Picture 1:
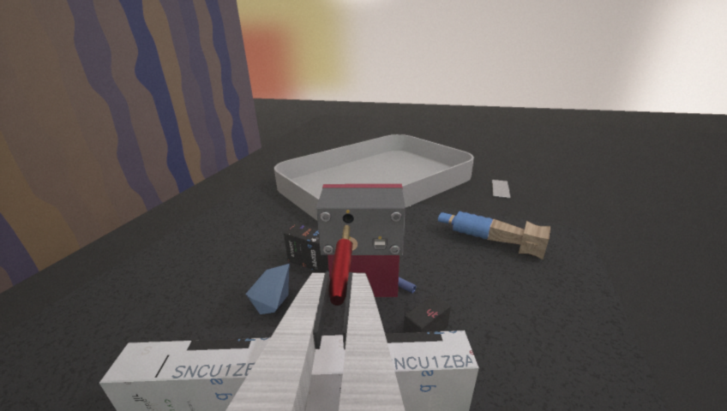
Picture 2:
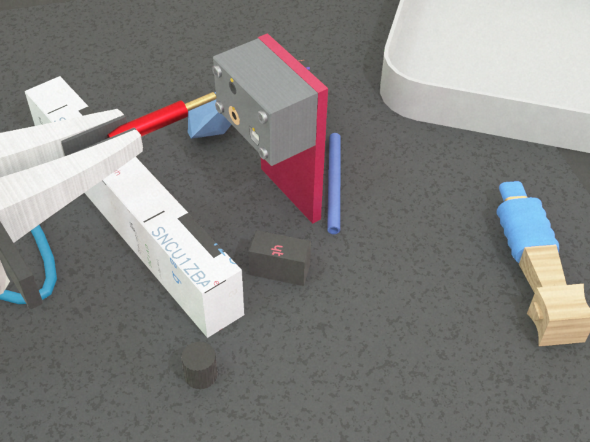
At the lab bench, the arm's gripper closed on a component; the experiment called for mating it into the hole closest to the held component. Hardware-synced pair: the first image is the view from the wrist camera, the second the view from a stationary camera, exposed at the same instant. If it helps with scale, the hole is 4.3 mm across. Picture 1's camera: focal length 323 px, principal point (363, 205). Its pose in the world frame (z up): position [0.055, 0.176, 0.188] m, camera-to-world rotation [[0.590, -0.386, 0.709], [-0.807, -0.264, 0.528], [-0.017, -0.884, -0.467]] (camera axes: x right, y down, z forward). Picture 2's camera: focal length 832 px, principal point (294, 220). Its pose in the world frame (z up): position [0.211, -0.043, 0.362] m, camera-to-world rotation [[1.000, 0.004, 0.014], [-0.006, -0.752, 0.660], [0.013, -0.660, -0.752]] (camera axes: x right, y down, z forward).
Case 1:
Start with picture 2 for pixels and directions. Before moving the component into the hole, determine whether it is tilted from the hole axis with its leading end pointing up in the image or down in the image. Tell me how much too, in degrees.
0 degrees
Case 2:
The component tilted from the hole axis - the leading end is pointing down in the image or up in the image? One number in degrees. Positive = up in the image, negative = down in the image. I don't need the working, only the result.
0
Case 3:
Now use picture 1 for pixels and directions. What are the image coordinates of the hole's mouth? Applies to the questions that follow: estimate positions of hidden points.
(348, 218)
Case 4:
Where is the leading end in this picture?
(346, 227)
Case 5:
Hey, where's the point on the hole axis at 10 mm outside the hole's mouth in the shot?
(346, 227)
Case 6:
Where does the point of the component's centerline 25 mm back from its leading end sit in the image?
(343, 253)
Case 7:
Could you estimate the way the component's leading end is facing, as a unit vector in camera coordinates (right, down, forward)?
[0.03, -0.46, 0.89]
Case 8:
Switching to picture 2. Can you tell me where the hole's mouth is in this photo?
(232, 87)
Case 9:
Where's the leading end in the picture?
(215, 95)
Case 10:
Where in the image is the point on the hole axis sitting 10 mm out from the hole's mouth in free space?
(215, 95)
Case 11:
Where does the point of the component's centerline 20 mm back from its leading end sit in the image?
(180, 110)
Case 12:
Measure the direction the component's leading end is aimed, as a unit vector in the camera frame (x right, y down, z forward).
[0.82, -0.42, 0.39]
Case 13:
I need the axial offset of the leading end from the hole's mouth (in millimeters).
10.4
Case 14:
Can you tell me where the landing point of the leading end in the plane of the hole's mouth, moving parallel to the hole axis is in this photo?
(232, 88)
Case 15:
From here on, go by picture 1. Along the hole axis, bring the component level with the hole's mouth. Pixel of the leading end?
(348, 218)
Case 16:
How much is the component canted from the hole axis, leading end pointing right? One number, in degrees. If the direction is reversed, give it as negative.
0
